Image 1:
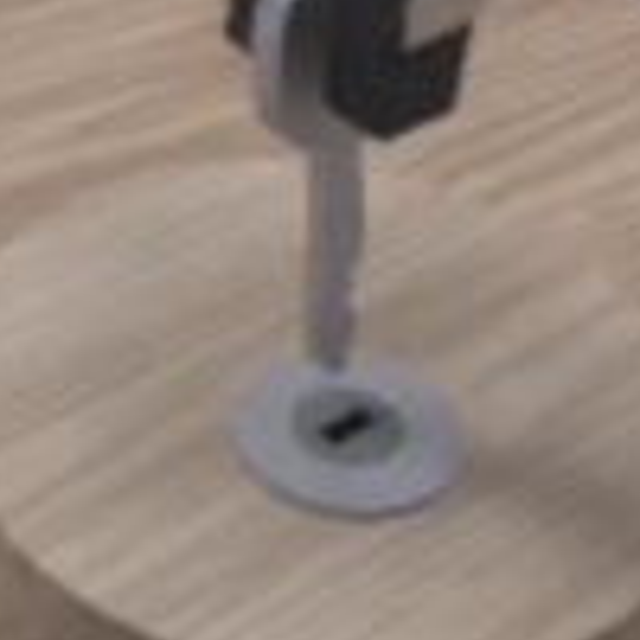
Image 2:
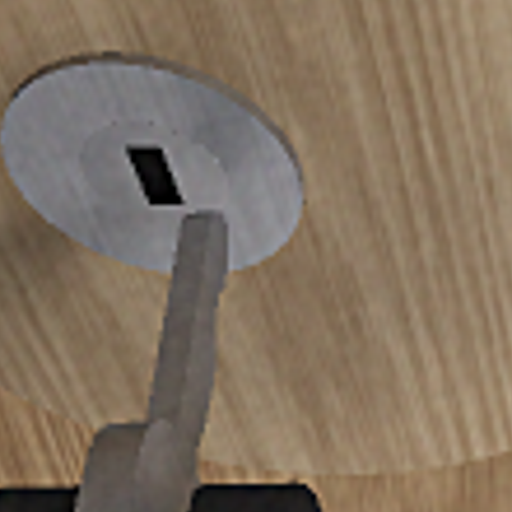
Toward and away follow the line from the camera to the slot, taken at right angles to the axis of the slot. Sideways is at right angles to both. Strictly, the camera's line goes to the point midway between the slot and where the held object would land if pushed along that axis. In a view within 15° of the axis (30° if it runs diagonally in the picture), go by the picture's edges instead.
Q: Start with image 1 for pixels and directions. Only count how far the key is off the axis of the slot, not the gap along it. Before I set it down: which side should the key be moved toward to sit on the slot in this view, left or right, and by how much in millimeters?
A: Right, 2.9 millimeters
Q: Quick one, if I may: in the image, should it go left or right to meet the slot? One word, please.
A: right
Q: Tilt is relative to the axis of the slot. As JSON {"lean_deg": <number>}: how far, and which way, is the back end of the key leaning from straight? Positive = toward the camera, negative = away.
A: {"lean_deg": -3}
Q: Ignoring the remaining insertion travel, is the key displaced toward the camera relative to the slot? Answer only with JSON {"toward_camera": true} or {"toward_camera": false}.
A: {"toward_camera": false}
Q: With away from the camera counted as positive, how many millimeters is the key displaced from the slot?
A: 4.6 mm
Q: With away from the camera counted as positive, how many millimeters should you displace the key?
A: -4.6 mm
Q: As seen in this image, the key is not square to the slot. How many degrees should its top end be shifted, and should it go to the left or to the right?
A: 7 degrees, to the right
